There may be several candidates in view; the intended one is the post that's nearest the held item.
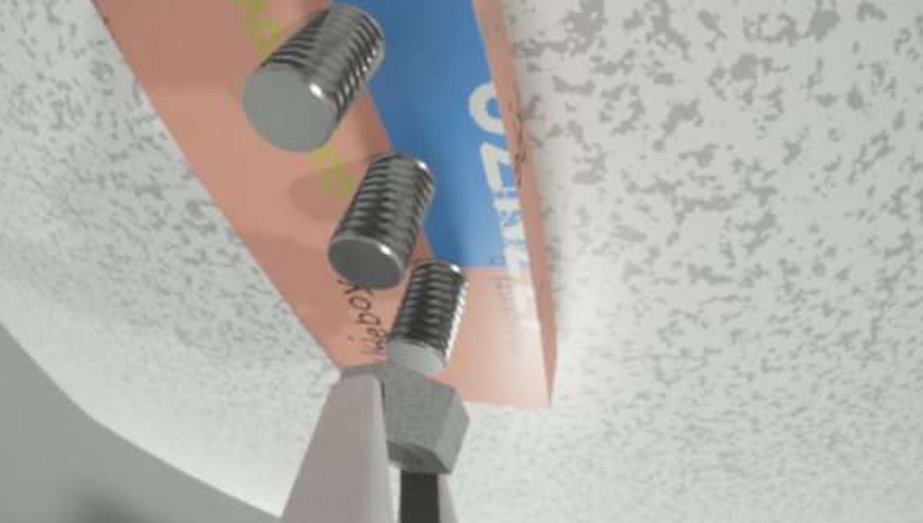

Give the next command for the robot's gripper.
Swing the held item's back end 3° right, pivoting on its leading end. Move the held item 0.8 mm left and 4.7 mm to the far side. Then guide it straight on.

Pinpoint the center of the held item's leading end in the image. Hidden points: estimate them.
x=408, y=393

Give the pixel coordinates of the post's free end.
x=414, y=359

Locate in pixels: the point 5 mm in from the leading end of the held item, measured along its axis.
x=397, y=420

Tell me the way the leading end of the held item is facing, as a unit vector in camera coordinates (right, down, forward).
[0.35, -0.72, 0.60]

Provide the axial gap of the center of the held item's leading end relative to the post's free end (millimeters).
8.4 mm

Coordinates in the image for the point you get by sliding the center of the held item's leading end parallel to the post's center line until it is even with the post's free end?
x=422, y=349

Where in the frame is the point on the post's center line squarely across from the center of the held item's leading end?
x=400, y=401
